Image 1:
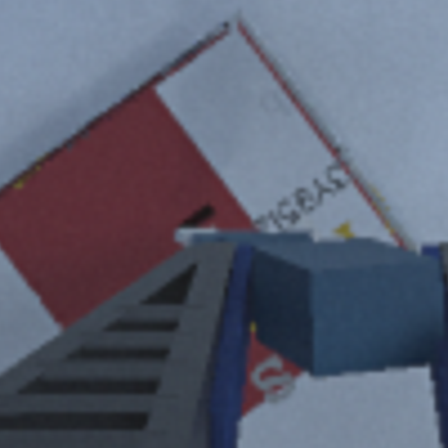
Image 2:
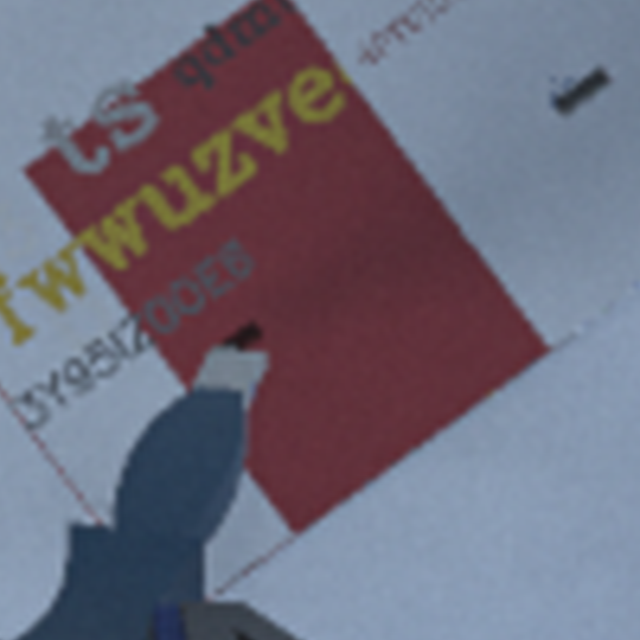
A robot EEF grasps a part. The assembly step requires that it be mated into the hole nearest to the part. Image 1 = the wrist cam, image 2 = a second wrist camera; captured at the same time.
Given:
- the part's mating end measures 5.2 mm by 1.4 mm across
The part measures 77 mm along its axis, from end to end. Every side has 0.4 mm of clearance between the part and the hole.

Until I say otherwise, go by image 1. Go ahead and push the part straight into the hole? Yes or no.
No. Tilt the part's tail end 14° left and 18° away from the camera, pivoting on its tip. Twist it 36° counterclockwise, as seen from its tail end. Then push it straight in.

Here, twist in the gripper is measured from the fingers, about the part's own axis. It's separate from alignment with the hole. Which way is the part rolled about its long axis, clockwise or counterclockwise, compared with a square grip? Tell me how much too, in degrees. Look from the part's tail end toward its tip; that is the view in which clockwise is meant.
Can't tell exactly from this view: somewhere between 4° clockwise and 24° counterclockwise. I'd look again from closer, or from another side.
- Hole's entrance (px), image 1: [196, 220]
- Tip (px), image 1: [193, 233]
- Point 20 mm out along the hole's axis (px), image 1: [182, 274]
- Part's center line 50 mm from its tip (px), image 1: [295, 280]
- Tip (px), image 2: [239, 356]
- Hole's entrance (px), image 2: [234, 346]
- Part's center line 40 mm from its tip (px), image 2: [129, 585]
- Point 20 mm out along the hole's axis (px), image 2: [255, 400]
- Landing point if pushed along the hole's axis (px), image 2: [234, 344]
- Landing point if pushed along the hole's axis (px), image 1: [196, 221]
